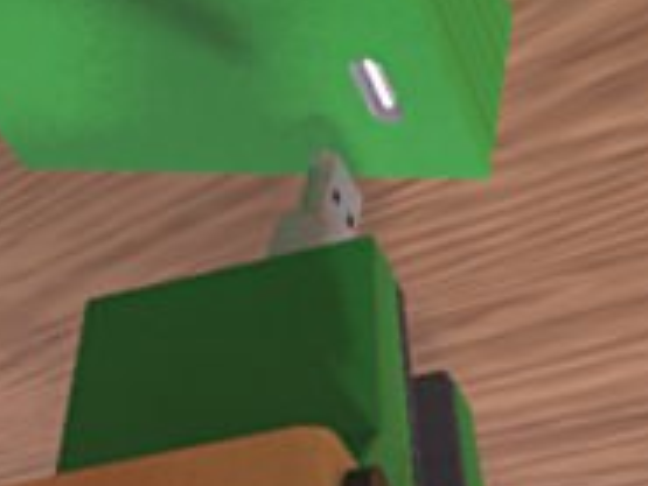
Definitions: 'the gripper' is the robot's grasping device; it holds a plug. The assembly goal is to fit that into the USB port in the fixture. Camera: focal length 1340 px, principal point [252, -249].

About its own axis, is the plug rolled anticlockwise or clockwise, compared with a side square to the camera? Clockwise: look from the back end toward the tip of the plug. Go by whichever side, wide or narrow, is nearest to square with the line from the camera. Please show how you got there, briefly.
Across its tip, its midline runs from [325, 174] to [351, 174]
Square to the camera, that would run from [324, 170] to [352, 178]
So it's rolled about 27° anticlockwise
Final answer: Anticlockwise
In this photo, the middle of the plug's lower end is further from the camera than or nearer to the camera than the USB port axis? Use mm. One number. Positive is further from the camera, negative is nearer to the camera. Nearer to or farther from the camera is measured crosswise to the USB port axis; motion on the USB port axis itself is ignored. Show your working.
Tip at [338, 174], USB port at [376, 91]
Gap along the axis ≈ 7.5 mm
Pushed straight in, it lands at [355, 103]
Its miss has a component of 16.7 px further from the camera
Scale that way ≈ 6.31 px/mm
Offset = 16.7 / 6.31 = 2.6 mm
Final answer: 2.6
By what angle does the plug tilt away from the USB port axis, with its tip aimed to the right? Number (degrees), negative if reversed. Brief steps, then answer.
Tip at [338, 174]
10 mm back along its center line: [312, 280]
If it were straight, that would be at [312, 280]
The difference has a component of 0.6 px to the left
At about 12.34 px/mm, that's 0.6 / 12.34 = 0.0 mm
Its back end leans asin(0.0 / 10) = 0° that way
Final answer: 0
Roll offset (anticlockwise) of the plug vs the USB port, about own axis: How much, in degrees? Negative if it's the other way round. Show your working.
Across its tip, its midline runs from [325, 174] to [351, 174]
Matched to the USB port, that would run from [324, 174] to [351, 175]
So it's rolled about 1° anticlockwise
Final answer: 1
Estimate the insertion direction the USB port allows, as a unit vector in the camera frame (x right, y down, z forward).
[0.25, -0.64, 0.72]
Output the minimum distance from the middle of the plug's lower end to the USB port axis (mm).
3.1 mm
